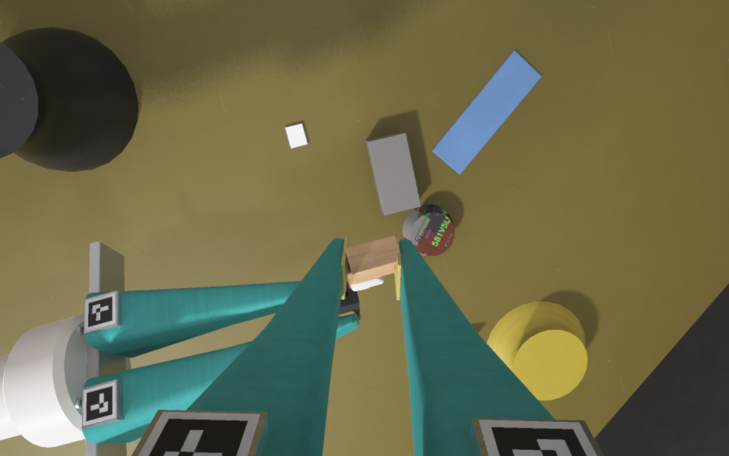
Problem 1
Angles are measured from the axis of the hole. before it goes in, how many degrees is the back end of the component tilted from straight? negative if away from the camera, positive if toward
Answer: +7°
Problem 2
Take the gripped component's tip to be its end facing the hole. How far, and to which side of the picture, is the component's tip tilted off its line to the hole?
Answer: 3° to the left
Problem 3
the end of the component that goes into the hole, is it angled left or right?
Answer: left
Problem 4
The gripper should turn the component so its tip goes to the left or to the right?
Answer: So the tip goes to the right.
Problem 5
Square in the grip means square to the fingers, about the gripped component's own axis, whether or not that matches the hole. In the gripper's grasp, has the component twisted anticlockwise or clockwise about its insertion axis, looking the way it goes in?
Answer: Anticlockwise
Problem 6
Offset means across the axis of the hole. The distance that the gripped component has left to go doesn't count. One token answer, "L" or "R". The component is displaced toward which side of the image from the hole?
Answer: R
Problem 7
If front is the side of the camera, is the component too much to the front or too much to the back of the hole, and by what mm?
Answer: Too much to the back, 2 mm.
